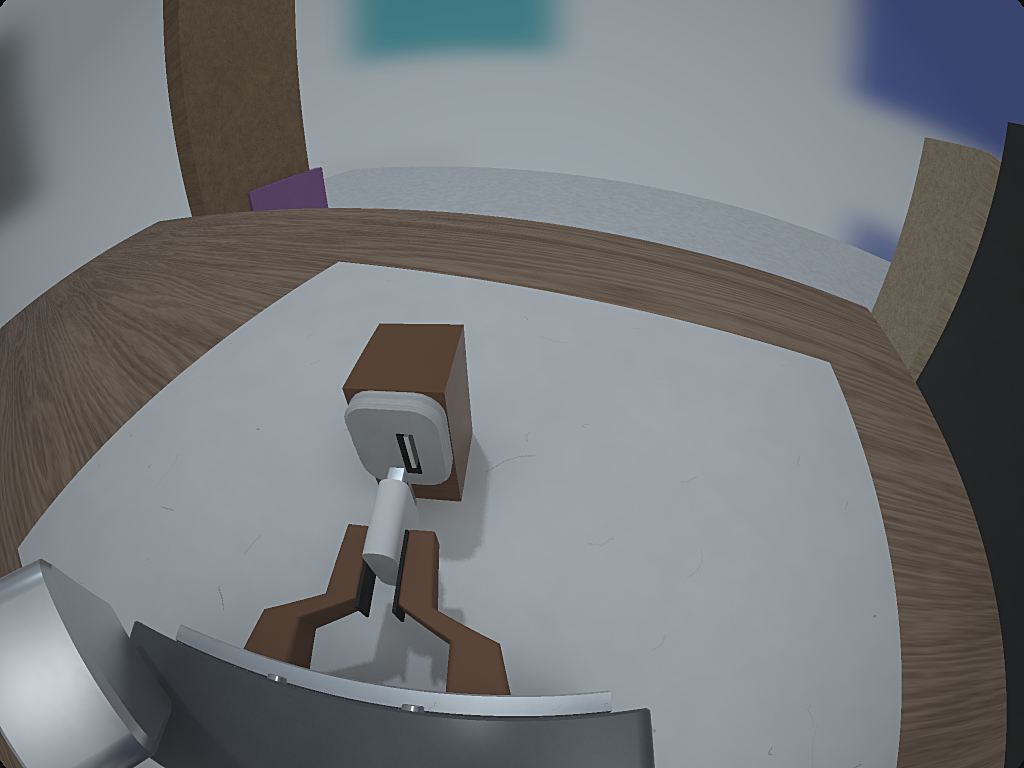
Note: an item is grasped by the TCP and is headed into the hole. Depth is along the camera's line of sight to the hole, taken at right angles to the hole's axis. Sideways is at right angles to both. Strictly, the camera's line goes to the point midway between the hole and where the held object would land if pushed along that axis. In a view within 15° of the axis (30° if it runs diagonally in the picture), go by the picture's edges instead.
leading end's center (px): (403, 485)
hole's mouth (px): (409, 454)
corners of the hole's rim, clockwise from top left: (395, 433), (412, 434), (422, 474), (407, 472)
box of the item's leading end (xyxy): [388, 466, 417, 502]
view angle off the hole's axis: 53 deg
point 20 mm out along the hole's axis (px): (396, 500)
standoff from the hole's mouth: 12 mm
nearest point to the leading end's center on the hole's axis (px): (402, 480)
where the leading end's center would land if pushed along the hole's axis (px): (411, 459)
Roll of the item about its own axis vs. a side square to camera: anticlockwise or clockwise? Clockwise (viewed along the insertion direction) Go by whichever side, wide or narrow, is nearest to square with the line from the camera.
anticlockwise
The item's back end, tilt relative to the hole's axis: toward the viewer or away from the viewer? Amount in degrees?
1 deg away
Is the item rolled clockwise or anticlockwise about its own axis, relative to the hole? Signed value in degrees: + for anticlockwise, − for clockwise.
0
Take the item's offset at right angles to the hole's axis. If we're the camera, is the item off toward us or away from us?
away from us
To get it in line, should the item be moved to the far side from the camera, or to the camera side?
To the camera side, 3 mm.
